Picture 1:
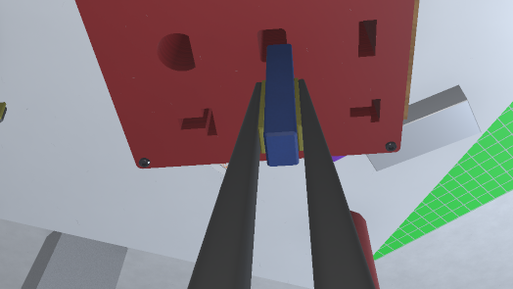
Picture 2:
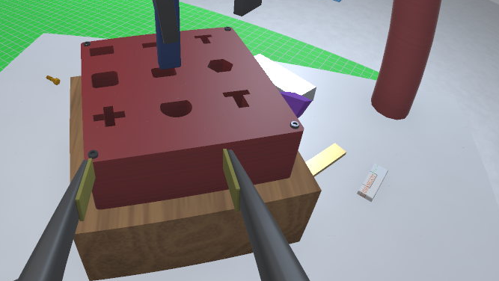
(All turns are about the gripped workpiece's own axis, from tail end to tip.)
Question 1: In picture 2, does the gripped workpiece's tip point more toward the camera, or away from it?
Away
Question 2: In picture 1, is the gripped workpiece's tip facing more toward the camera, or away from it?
Away
